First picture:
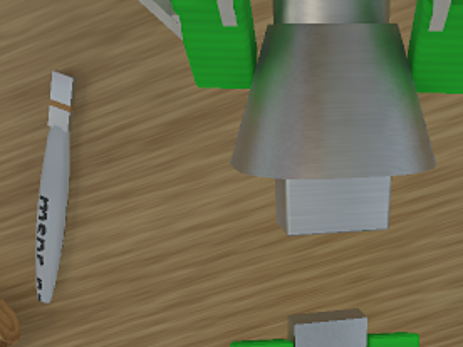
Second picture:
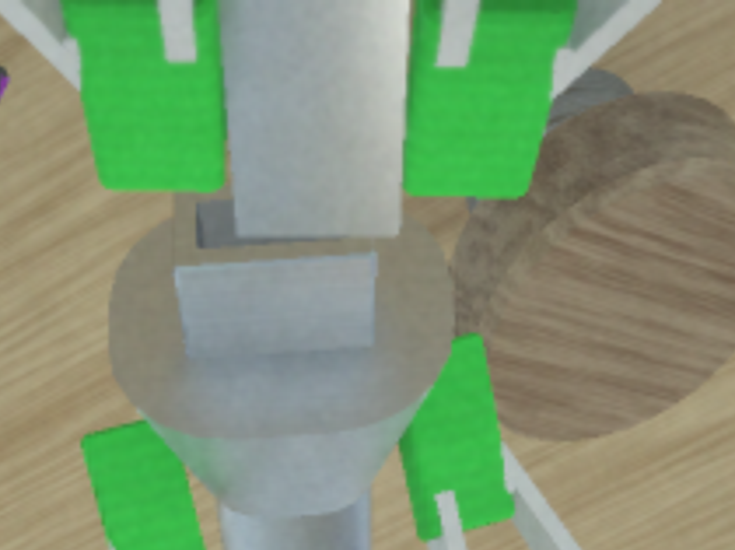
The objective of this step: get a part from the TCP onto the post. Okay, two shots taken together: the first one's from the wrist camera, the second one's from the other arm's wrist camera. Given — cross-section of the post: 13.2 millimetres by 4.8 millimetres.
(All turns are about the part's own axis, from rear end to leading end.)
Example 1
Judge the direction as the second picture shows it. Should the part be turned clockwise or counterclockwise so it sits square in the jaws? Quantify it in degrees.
counterclockwise, 14.7 degrees
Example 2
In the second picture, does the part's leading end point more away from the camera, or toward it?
toward
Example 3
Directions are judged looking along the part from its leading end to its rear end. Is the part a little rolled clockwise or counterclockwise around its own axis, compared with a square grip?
clockwise
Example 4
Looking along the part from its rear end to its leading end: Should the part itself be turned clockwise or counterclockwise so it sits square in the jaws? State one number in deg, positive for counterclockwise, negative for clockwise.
-14.7
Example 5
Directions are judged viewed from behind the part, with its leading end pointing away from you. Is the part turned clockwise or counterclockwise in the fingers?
counterclockwise
